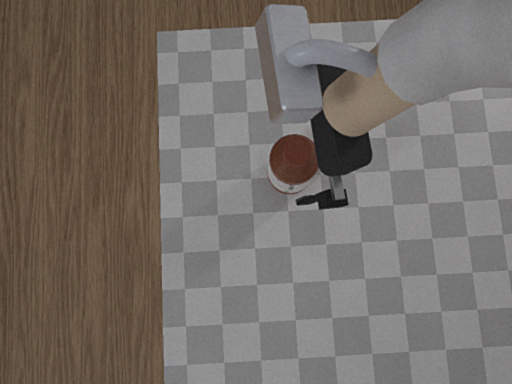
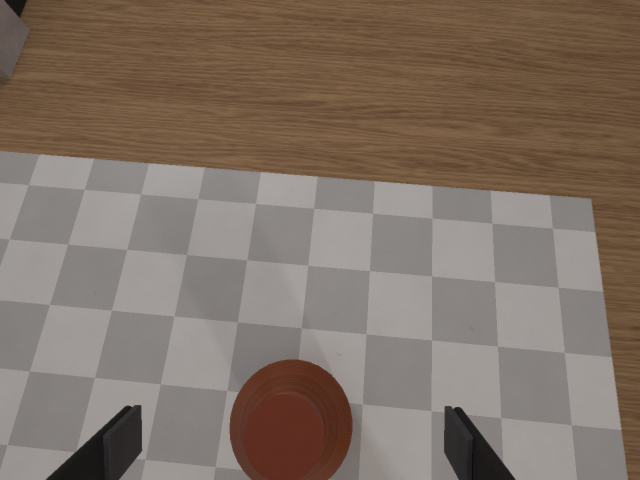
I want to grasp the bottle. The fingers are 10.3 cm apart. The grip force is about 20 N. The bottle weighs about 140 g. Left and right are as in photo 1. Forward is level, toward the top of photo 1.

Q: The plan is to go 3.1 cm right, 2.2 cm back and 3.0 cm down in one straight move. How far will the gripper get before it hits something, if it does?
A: All the way
